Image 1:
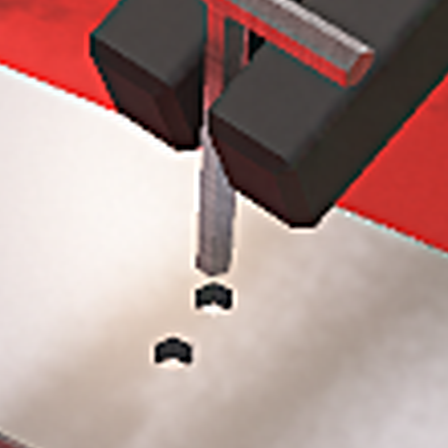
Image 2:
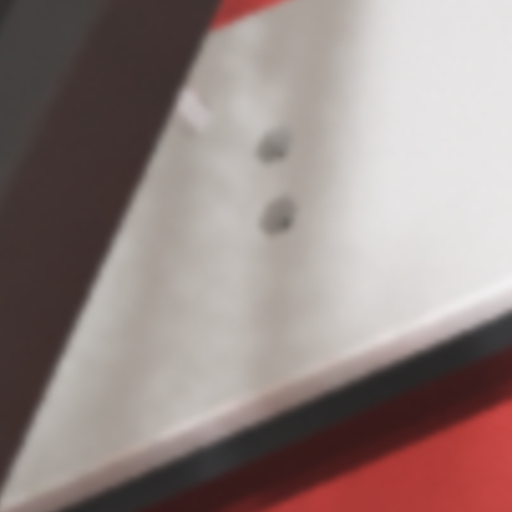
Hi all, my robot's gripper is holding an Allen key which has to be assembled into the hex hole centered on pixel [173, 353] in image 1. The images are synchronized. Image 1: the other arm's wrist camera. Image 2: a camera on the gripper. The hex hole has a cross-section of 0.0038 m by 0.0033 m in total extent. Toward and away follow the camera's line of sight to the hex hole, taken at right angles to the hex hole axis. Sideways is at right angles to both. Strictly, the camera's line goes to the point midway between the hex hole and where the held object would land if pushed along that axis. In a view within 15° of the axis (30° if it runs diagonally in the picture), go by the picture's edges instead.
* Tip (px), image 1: (214, 264)
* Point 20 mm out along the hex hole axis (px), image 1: (178, 214)
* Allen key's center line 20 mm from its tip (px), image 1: (223, 111)
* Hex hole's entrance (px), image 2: (274, 144)
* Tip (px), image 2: (196, 121)
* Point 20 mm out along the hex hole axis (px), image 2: (165, 26)
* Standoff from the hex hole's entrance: 11.0 mm
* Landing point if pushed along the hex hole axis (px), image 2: (256, 183)
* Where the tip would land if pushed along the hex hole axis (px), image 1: (209, 338)
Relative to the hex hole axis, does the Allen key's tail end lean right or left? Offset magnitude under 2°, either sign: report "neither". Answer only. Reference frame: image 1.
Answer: neither
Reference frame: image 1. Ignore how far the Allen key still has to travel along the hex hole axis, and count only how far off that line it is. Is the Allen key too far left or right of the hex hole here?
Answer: right
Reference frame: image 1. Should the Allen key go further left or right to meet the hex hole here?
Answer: left
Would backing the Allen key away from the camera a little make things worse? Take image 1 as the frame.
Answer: Yes
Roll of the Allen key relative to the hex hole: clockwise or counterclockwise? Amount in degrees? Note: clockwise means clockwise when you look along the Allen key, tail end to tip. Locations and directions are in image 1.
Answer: Can't tell exactly from this view: somewhere between 32° clockwise and 1° counterclockwise. A closer look or another angle would help.
